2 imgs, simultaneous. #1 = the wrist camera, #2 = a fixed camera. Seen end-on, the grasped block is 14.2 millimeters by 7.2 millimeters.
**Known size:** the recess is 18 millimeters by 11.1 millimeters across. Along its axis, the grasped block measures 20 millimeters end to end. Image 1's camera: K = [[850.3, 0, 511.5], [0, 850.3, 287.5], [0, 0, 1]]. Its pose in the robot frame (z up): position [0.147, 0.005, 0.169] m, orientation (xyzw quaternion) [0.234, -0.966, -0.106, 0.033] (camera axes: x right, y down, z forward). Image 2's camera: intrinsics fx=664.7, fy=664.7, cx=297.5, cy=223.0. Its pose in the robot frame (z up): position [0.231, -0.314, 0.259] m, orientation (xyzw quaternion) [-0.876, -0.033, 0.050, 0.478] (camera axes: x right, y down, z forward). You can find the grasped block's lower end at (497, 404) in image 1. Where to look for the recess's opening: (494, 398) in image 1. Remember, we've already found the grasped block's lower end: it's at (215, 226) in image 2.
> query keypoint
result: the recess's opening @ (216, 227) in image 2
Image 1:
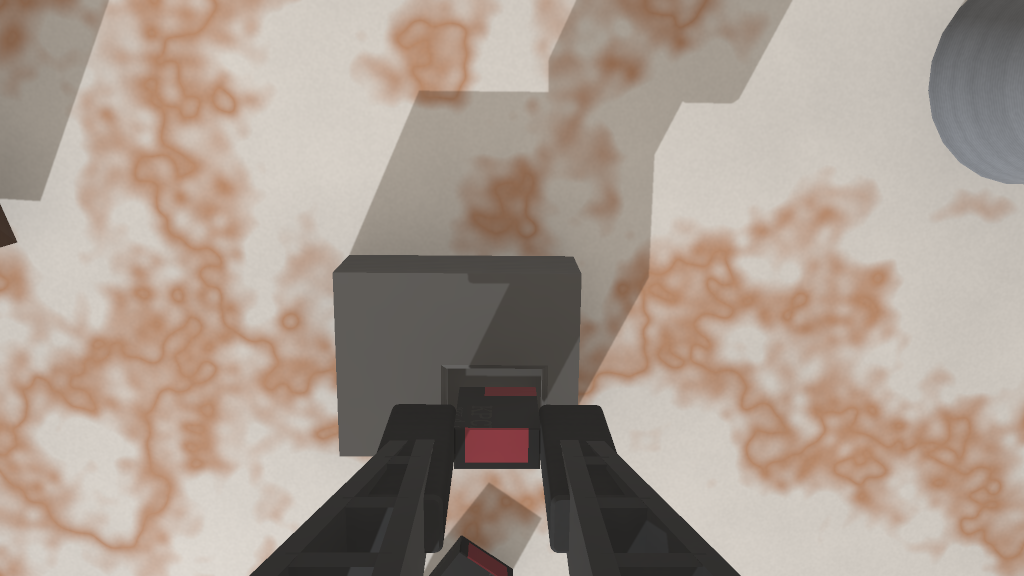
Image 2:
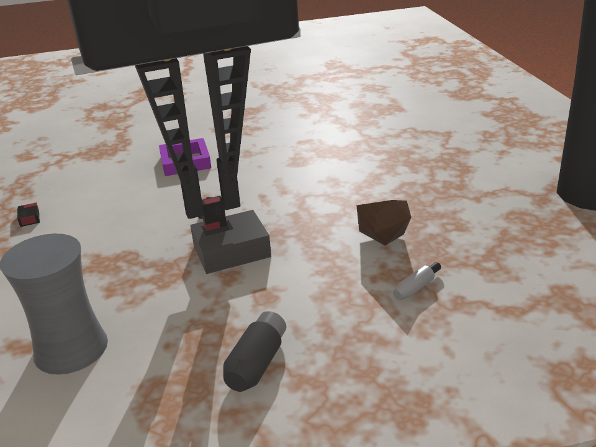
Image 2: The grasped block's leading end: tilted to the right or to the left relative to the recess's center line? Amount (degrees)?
0°
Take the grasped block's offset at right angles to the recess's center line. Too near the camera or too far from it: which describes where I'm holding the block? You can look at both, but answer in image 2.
Too far from it.
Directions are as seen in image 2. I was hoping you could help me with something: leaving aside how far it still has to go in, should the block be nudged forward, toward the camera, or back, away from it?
forward
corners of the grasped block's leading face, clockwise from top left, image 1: (459, 386), (535, 386), (534, 423), (459, 422)
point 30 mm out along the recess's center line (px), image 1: (493, 466)
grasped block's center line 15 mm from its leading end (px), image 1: (497, 436)
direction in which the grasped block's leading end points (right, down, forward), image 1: [-0.01, -0.22, 0.98]
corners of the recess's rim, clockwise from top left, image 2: (201, 226), (227, 220), (231, 228), (205, 235)
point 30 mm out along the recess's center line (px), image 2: (211, 189)
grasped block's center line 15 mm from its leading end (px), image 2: (212, 207)
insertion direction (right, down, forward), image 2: [0.06, 0.84, 0.54]
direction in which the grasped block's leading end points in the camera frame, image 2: [0.06, 0.84, 0.54]
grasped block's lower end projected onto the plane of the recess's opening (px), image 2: (215, 227)
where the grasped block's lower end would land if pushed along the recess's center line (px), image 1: (497, 402)
